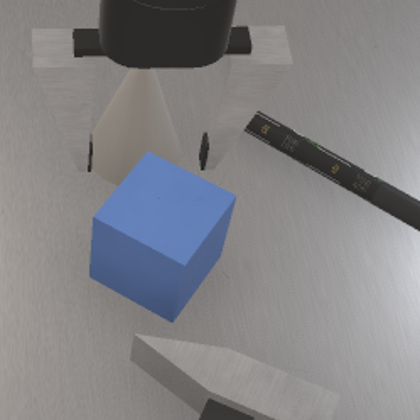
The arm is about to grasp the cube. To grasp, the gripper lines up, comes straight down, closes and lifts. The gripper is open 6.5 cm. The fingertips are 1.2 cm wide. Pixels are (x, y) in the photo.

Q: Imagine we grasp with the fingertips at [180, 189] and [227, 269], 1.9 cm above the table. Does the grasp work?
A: No.
